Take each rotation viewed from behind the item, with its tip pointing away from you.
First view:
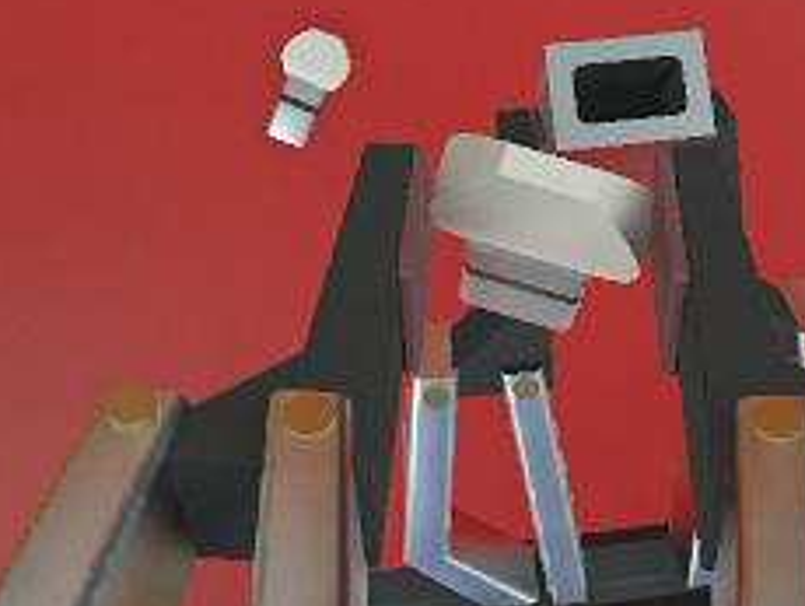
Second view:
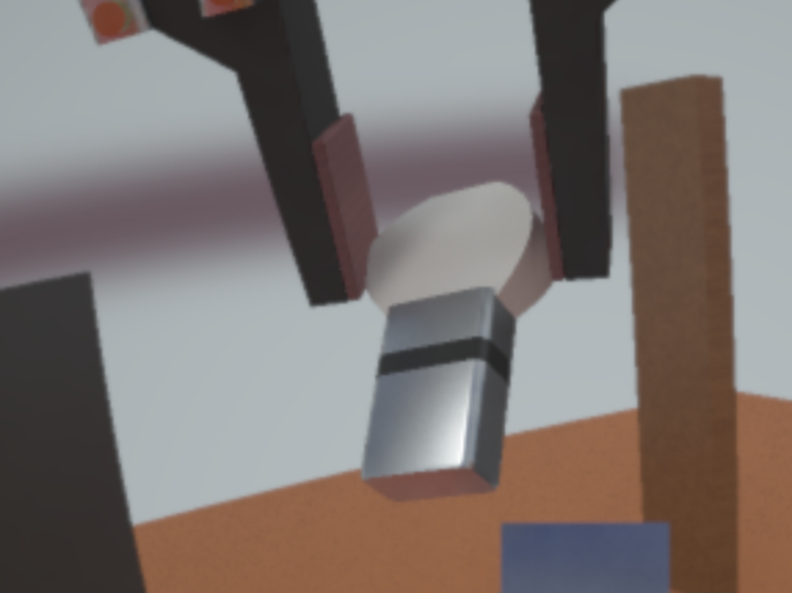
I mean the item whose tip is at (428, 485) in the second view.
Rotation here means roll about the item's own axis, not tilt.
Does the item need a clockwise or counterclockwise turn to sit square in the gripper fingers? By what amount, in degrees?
16° counterclockwise

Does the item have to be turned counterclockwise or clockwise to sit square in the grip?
counterclockwise
